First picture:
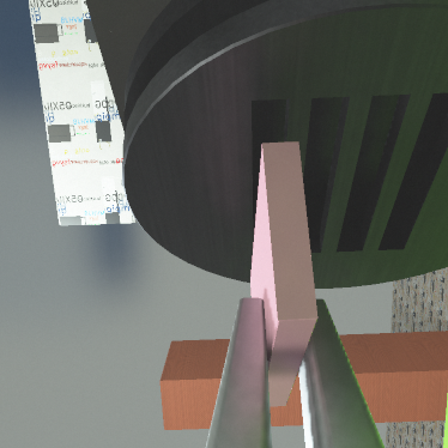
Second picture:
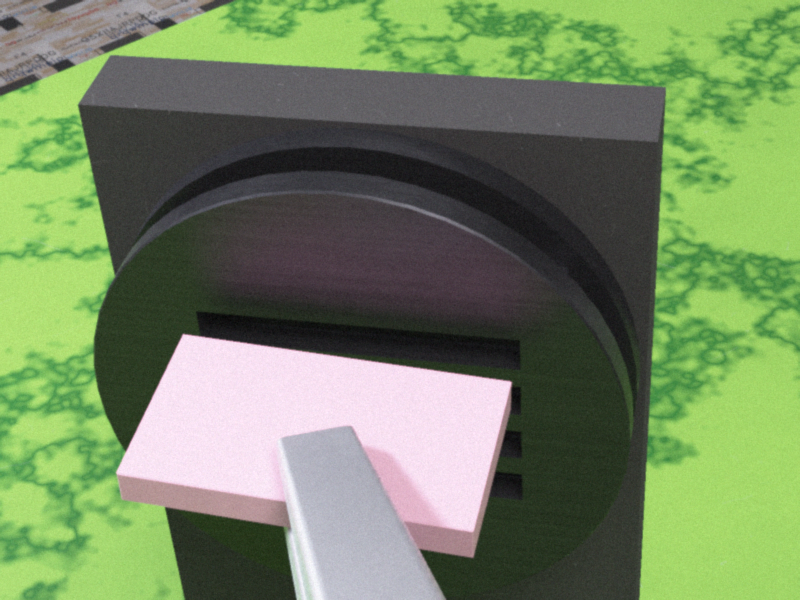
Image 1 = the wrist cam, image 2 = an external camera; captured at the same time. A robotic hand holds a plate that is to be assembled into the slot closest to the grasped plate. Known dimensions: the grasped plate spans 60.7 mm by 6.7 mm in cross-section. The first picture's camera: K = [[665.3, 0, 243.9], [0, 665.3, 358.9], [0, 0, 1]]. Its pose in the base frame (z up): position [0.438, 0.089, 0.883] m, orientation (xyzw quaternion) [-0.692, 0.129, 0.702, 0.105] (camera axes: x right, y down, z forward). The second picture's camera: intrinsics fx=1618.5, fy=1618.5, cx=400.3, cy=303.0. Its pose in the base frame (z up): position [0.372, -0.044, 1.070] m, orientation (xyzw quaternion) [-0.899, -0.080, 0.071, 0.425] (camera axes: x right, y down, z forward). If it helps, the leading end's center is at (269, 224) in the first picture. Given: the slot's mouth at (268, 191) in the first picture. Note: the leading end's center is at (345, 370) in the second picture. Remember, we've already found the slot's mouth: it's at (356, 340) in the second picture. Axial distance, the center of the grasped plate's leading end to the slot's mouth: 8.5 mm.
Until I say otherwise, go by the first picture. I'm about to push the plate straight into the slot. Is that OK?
No. Twist the plate 3° counterclockwise, as seen from its back end. Then guide it straight in.
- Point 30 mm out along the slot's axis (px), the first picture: (274, 311)
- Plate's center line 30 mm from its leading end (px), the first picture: (280, 349)
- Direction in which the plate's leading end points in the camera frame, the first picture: [-0.07, -0.95, 0.30]
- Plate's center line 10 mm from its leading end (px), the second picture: (331, 409)
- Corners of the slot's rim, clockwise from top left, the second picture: (195, 311), (520, 340), (520, 370), (201, 340)
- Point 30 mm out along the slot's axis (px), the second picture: (316, 453)
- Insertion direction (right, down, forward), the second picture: [0.20, -0.63, 0.75]
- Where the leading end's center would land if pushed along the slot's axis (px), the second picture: (356, 340)
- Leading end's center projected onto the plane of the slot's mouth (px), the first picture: (268, 191)
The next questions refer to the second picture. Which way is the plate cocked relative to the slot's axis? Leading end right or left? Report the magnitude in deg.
Right, 1°
